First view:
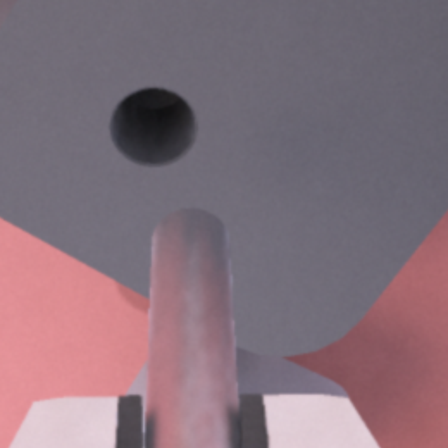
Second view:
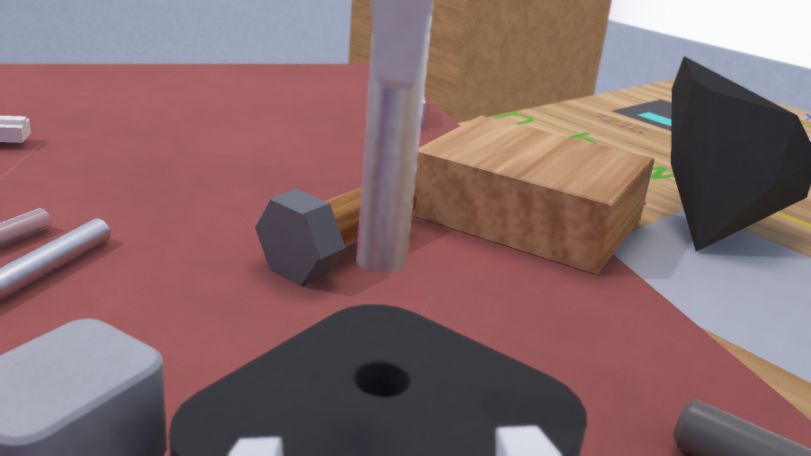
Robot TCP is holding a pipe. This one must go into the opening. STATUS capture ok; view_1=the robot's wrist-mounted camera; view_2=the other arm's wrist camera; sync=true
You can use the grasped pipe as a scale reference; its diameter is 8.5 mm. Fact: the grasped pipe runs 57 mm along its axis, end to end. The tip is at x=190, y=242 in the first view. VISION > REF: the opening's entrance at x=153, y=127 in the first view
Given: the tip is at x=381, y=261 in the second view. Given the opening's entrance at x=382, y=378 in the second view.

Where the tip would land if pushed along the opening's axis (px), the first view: x=186, y=139

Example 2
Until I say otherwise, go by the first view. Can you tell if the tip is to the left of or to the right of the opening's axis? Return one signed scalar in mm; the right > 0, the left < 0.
4.1

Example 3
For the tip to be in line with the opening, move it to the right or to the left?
Left

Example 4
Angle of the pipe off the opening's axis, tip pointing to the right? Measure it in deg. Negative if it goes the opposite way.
1
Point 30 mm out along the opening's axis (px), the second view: x=395, y=235
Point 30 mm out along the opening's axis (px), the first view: x=153, y=242
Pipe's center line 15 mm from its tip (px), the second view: x=388, y=178
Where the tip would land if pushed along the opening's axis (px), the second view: x=371, y=390
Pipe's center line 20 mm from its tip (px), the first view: x=191, y=341
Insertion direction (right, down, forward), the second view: [-0.08, 0.90, 0.43]

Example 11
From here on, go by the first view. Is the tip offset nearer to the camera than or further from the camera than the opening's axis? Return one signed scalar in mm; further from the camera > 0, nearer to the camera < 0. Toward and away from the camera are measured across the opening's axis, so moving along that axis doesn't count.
1.7

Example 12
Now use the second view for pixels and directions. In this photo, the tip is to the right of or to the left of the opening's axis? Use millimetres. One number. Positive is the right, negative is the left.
-1.9
